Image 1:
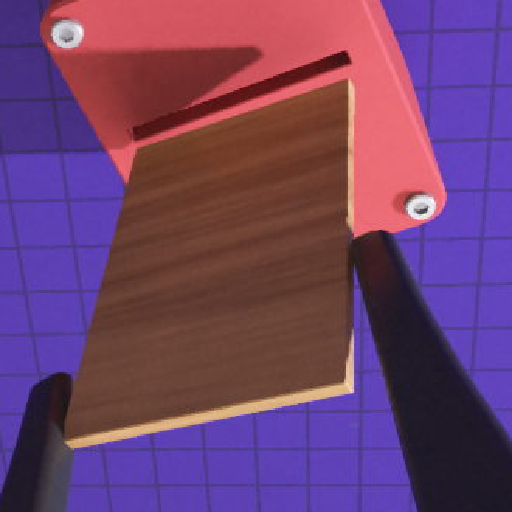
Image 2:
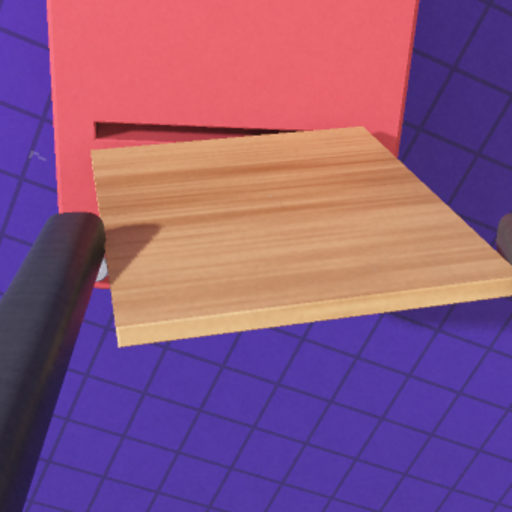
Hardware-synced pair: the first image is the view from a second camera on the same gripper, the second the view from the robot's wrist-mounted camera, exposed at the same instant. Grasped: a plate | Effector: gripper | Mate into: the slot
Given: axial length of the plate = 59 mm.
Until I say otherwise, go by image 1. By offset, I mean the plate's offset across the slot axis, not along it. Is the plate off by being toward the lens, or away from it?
Away from the lens, 1 mm.
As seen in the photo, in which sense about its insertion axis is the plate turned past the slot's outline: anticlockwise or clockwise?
anticlockwise
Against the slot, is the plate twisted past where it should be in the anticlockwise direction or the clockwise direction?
anticlockwise
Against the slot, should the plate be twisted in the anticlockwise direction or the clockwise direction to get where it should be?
clockwise
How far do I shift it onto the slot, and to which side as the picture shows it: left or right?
1 mm to the left
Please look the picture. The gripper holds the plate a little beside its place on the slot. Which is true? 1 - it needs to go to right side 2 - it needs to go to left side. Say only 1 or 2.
2
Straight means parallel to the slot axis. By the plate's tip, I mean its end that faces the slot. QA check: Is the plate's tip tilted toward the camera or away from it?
The tip is tilted 9° toward the camera.
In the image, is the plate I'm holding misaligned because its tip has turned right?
Yes
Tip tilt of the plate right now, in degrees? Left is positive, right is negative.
-6°
